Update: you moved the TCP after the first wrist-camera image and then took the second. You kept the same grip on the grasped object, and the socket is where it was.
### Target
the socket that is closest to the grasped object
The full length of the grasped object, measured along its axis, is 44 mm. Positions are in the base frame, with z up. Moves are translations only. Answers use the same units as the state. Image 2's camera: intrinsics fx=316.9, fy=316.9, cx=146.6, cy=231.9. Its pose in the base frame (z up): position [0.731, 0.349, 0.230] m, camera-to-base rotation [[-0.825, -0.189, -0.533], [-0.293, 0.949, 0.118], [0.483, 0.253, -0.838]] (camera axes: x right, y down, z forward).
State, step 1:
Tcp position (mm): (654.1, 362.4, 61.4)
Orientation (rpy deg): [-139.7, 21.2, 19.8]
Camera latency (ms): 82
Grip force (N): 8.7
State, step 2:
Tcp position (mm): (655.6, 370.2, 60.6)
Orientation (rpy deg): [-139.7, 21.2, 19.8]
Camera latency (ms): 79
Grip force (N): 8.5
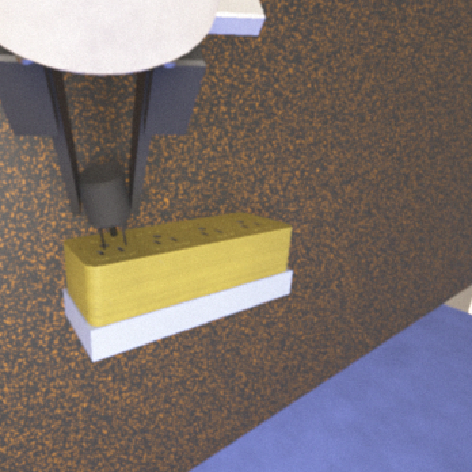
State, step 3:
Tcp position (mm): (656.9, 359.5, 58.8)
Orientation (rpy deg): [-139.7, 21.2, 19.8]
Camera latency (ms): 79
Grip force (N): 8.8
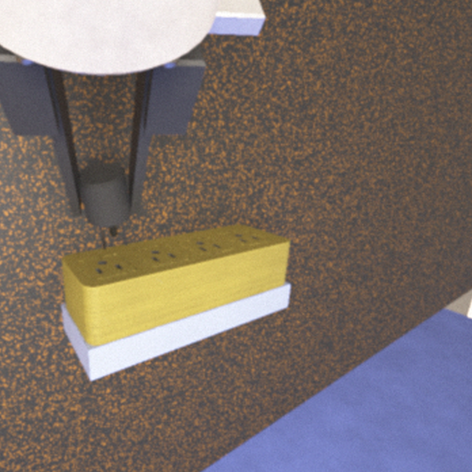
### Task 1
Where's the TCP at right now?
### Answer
(656.9, 359.5, 58.8)
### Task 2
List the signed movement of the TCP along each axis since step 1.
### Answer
(2.8, -2.9, -2.6)
